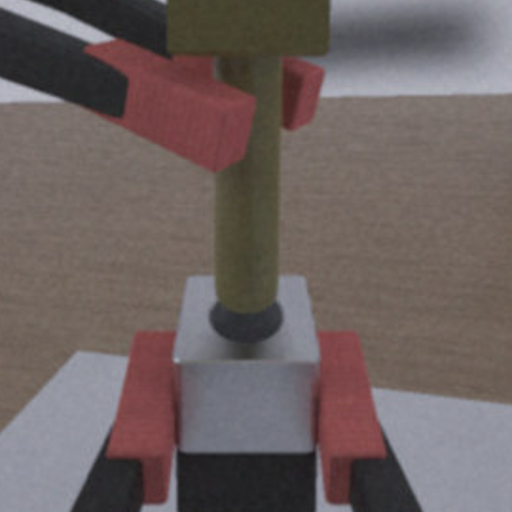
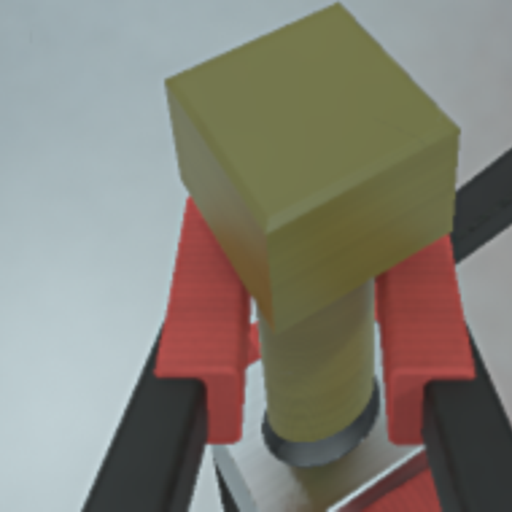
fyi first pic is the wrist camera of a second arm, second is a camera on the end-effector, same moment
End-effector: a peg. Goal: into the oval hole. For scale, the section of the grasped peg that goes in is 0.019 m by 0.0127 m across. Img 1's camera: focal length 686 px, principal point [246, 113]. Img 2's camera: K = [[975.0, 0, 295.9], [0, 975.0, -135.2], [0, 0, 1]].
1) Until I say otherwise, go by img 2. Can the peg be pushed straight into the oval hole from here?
Yes. It's lined up and straight, so slide it straight in.

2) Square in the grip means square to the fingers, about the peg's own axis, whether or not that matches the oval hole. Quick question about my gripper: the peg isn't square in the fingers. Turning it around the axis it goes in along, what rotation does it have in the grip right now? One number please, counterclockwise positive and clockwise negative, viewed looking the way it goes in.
32°

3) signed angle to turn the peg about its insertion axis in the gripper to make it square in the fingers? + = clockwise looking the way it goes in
+32°
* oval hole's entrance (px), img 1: [246, 313]
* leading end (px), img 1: [246, 288]
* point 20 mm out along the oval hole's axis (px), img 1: [246, 220]
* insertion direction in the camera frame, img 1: [0.00, 0.97, 0.23]
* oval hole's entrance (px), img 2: [322, 410]
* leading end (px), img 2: [321, 395]
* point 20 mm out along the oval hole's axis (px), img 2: [319, 346]
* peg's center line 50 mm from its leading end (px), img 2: [311, 204]
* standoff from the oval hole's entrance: 5 mm
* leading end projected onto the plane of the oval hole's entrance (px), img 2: [322, 411]
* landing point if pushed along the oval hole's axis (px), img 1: [246, 312]
